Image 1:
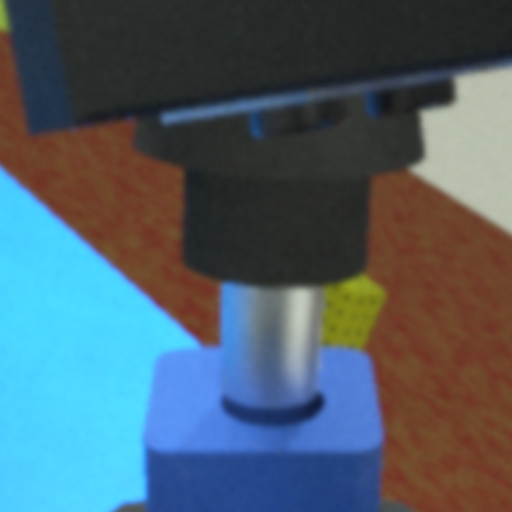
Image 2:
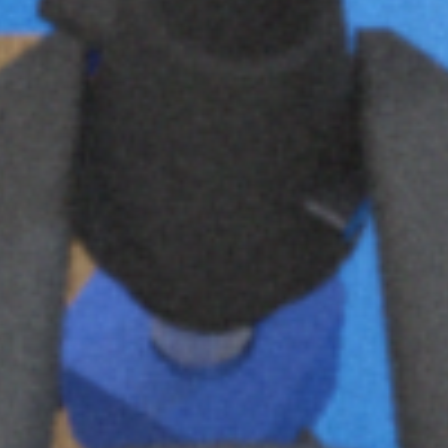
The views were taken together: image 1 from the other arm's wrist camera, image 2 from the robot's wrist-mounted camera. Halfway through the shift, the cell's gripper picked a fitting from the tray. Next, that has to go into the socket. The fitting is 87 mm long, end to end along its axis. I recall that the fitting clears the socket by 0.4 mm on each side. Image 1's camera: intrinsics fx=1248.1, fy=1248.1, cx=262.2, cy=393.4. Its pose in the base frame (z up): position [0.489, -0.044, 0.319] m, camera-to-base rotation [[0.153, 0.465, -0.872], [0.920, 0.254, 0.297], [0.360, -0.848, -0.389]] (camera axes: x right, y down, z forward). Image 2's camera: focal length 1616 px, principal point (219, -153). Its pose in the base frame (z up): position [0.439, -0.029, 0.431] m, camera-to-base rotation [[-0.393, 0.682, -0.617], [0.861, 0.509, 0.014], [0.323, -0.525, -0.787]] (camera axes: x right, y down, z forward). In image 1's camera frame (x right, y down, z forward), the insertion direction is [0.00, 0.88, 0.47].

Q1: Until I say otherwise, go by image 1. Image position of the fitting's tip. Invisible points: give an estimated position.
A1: (268, 390)

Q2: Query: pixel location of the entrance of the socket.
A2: (272, 401)

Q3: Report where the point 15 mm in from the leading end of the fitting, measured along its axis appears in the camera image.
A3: (274, 261)

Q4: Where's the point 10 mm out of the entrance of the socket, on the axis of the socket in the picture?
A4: (273, 320)

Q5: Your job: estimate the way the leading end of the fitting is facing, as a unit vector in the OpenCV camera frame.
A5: [-0.04, 0.92, 0.39]

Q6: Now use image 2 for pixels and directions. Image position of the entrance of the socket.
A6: (203, 329)

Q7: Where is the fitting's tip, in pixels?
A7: (199, 321)

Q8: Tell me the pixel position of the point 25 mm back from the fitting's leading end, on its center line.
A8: (214, 190)

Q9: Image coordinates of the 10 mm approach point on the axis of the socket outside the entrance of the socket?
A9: (201, 285)

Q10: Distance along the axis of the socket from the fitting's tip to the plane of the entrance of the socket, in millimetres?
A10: 1 mm

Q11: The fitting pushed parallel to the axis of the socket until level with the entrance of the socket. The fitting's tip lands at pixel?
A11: (199, 327)

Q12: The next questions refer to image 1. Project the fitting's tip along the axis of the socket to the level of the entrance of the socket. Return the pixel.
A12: (268, 401)

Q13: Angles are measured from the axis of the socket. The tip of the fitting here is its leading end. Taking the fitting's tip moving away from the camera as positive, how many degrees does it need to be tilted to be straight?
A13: 5°

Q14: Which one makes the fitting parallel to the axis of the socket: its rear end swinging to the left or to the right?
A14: left

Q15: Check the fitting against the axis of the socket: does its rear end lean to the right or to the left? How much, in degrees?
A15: 2° right

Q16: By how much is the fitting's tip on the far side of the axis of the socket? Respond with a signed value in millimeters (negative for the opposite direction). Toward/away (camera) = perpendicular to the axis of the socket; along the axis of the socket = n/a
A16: 0
